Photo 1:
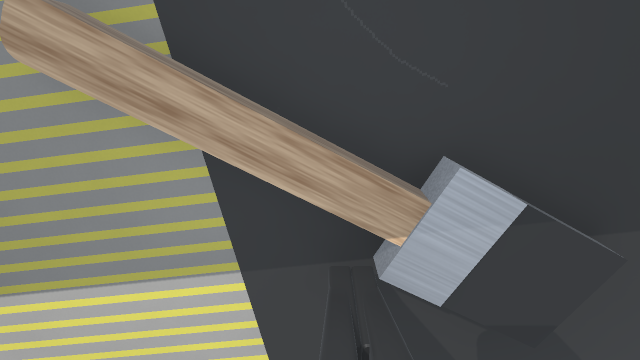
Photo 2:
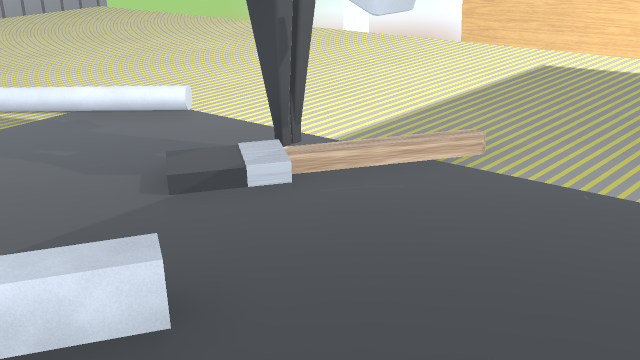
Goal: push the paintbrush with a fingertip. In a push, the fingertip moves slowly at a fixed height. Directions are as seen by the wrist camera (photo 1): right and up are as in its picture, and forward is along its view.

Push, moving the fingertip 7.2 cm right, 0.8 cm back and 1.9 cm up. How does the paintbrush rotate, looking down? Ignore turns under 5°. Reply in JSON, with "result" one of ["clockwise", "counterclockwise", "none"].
{"result": "counterclockwise"}

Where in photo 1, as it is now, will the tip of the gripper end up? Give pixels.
(563, 227)

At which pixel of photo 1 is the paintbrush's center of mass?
(392, 208)

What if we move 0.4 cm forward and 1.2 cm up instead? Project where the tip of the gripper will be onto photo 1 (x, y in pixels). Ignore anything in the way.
(349, 240)
